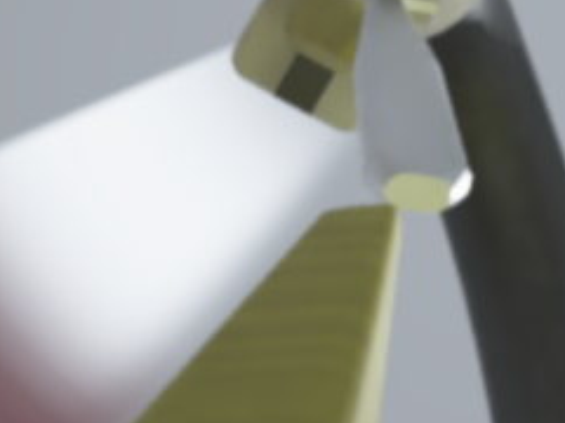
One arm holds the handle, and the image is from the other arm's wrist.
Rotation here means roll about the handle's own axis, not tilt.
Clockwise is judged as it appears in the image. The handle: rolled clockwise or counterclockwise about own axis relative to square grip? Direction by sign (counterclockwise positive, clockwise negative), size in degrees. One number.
18

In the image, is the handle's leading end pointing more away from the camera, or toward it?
Toward
